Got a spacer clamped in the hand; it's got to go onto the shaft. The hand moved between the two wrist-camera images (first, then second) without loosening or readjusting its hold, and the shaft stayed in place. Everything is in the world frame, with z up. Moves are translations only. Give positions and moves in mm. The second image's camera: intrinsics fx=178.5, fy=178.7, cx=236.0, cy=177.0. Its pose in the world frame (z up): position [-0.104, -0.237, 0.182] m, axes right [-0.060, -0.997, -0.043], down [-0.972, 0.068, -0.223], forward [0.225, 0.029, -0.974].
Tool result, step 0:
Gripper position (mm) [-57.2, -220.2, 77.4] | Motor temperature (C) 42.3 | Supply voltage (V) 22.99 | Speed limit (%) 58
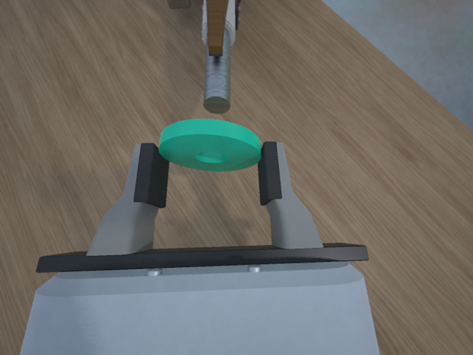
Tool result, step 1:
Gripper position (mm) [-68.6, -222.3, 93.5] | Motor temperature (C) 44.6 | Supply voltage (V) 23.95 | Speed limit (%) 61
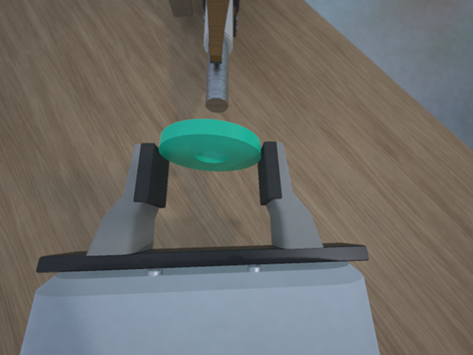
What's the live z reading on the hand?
93.5 mm
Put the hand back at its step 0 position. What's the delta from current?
[11.4, 2.1, -16.1]
